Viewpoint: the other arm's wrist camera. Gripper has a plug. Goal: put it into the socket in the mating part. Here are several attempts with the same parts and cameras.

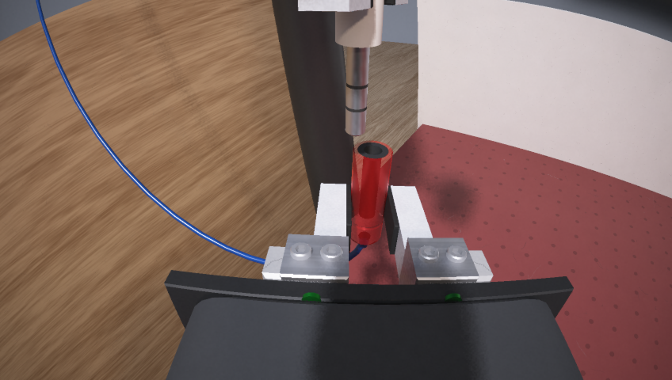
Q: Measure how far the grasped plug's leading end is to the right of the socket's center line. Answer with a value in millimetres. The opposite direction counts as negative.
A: -6.4
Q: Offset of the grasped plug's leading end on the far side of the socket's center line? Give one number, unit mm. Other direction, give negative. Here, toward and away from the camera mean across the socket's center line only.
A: -8.1
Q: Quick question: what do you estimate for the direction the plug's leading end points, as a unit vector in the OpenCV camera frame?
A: [0.00, 0.74, 0.67]

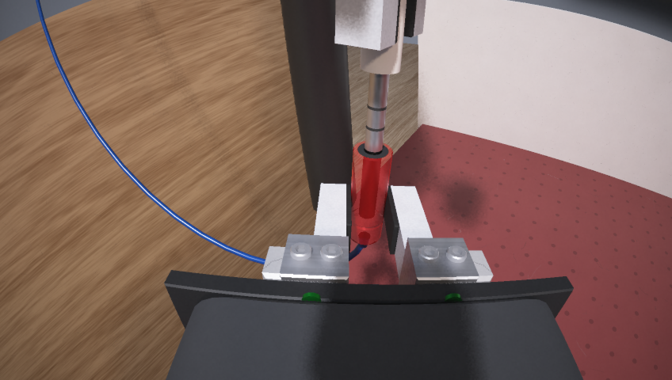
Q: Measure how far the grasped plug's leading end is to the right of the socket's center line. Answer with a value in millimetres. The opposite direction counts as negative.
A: 0.0
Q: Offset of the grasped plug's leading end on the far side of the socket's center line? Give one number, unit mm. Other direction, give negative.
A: 0.0
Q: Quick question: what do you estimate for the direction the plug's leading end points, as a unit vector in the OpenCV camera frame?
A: [-0.02, 0.79, 0.61]

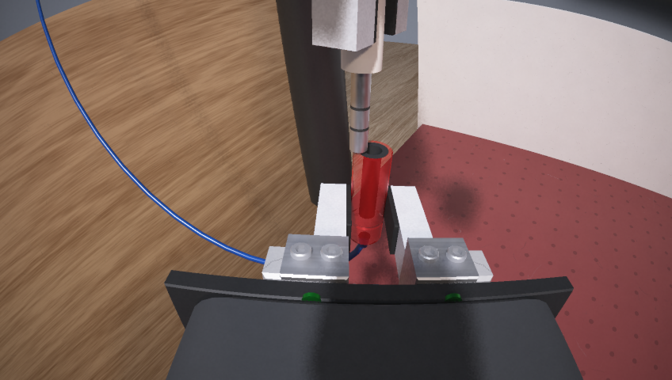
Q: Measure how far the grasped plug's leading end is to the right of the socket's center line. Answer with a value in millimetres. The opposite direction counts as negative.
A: -5.2
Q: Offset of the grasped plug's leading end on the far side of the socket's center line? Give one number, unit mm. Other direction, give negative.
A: -1.6
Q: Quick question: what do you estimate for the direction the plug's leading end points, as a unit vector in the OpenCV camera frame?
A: [0.00, 0.80, 0.60]

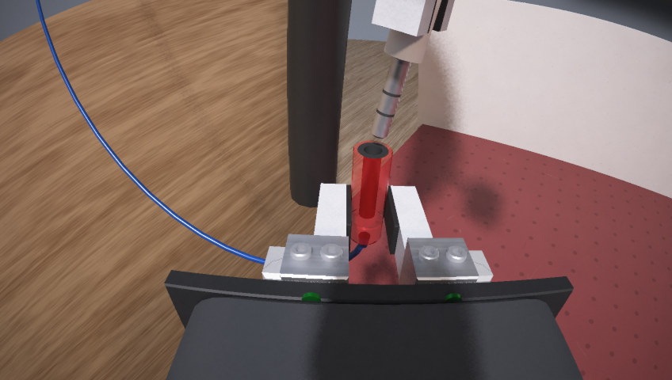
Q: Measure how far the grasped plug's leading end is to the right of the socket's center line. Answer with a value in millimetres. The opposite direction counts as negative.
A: 1.3
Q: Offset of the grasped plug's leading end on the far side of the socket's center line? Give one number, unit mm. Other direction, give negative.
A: 3.2
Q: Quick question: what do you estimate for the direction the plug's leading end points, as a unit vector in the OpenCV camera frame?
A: [-0.21, 0.77, 0.60]

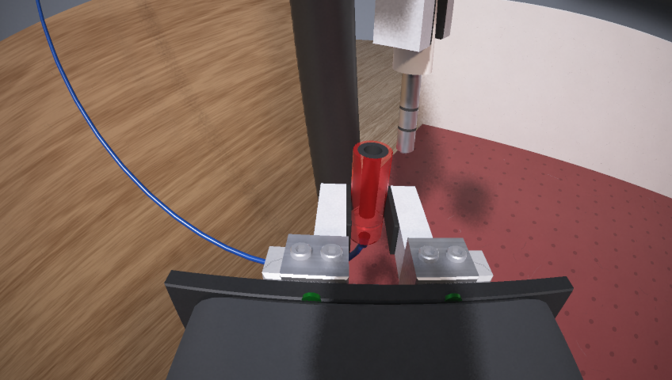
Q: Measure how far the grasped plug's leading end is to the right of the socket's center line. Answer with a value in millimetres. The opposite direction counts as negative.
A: 11.2
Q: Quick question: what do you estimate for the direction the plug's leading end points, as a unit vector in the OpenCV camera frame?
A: [0.01, 0.81, 0.59]
